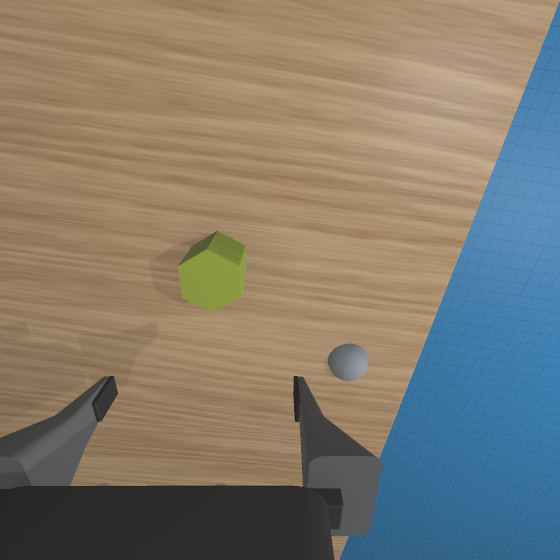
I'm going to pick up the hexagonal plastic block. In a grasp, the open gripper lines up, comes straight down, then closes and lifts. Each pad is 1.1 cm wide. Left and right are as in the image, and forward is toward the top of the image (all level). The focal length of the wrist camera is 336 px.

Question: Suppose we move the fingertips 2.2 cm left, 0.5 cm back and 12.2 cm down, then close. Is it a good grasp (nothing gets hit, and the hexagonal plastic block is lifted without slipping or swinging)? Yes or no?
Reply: Yes

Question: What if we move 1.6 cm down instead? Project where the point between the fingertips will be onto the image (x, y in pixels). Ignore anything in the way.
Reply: (211, 362)

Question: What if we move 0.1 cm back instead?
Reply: (205, 385)

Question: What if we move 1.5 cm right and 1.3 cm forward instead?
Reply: (235, 360)

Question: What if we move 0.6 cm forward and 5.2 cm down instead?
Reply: (221, 316)

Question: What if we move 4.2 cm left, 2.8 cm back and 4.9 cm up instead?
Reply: (69, 539)

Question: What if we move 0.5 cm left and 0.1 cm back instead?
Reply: (194, 385)

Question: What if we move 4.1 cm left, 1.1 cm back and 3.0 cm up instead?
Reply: (88, 459)

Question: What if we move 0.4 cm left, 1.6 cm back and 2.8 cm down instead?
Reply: (210, 372)
